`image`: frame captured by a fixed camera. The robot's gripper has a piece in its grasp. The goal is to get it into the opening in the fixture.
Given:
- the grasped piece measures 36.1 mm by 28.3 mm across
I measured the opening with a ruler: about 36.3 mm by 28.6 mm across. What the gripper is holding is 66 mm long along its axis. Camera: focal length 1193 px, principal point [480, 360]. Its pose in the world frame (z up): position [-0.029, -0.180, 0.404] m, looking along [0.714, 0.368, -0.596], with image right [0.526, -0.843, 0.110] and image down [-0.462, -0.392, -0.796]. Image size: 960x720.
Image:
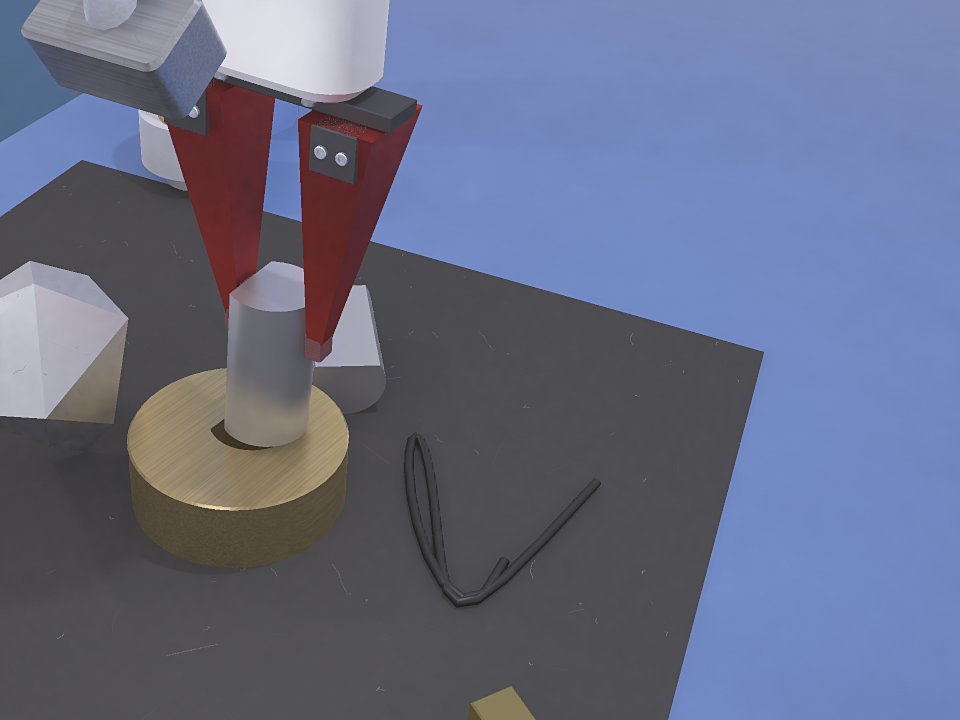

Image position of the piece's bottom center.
[265, 419]
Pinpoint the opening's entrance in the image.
[253, 421]
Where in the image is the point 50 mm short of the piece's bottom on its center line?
[271, 320]
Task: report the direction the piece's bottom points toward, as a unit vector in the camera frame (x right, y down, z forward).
[-0.15, 0.81, 0.57]
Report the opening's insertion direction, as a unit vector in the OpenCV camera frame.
[-0.11, 0.80, 0.60]
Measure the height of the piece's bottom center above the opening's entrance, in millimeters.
2 mm
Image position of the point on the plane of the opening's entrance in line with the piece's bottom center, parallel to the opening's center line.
[265, 421]
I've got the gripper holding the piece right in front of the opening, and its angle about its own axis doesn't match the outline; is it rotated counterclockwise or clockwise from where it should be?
It's rotated 8° counterclockwise from where it should be.
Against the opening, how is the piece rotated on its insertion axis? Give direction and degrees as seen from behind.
Anticlockwise 8°
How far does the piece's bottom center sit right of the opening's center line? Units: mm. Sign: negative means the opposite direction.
5
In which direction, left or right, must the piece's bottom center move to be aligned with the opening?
Left
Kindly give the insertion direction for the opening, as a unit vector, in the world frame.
[0.00, 0.00, -1.00]
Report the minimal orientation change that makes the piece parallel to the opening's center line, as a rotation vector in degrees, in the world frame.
[-1, -3, 0]
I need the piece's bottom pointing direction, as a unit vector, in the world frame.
[-0.05, 0.02, -1.00]
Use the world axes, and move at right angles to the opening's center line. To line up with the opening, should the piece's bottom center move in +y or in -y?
+y
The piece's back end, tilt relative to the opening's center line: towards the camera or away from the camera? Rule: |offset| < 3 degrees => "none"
none
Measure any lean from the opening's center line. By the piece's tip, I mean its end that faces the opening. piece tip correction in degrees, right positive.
3
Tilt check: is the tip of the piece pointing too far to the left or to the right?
left
